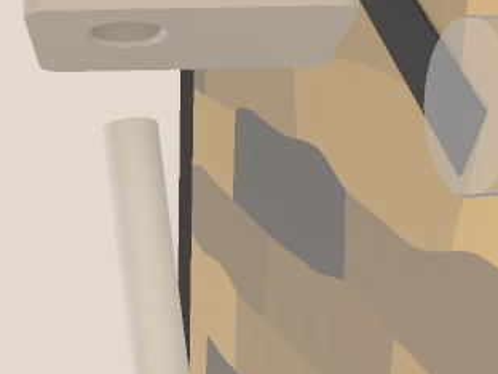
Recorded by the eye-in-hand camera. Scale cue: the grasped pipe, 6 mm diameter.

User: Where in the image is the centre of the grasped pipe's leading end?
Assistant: (130, 126)

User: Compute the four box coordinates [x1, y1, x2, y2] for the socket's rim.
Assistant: [91, 23, 162, 46]

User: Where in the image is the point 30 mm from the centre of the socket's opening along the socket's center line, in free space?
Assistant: (132, 323)

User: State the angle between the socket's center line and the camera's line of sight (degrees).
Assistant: 72 deg

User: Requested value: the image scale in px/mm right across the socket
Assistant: 9.6

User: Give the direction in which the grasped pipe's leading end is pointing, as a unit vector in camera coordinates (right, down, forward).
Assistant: [-0.12, -0.97, 0.22]

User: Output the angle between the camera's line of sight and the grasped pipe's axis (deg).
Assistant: 72 deg

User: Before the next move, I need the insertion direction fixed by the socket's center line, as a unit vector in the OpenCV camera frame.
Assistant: [-0.02, -0.99, 0.15]

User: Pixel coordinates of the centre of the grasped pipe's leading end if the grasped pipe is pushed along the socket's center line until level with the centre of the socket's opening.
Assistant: (128, 47)

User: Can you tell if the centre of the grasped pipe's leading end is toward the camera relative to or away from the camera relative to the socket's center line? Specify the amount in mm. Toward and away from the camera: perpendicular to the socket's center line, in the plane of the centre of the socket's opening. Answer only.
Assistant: Away, 4 mm

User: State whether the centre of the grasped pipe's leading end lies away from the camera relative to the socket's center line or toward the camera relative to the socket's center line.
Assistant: Away

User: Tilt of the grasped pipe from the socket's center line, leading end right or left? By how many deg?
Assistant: Left, 5 deg

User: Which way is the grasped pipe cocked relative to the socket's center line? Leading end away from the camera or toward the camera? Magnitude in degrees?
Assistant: Away, 4 deg

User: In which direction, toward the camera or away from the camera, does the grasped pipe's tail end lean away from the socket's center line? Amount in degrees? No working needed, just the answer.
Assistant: Toward, 4 deg
